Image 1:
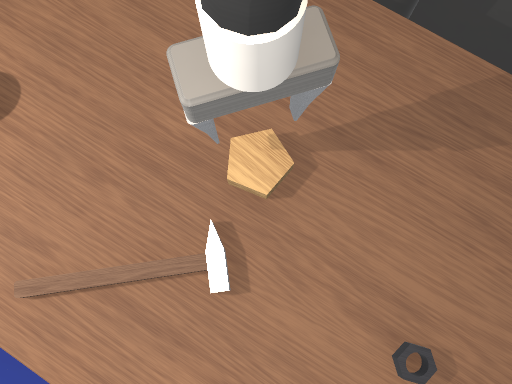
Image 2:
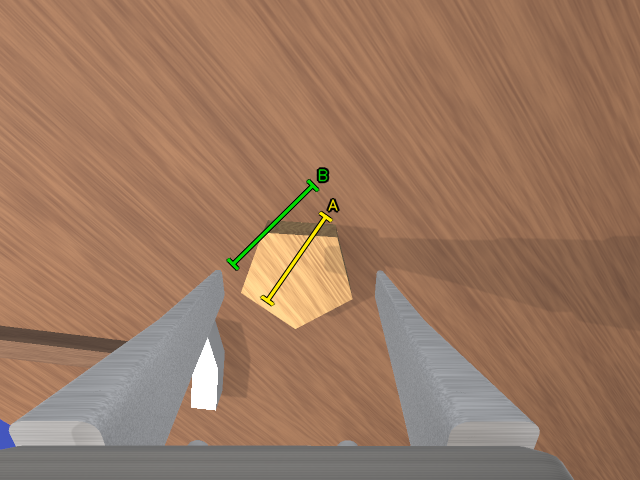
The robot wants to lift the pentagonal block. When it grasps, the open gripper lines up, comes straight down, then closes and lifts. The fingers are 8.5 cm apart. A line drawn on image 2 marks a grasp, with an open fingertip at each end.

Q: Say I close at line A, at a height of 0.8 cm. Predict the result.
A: It's held firmly, and lifts cleanly.
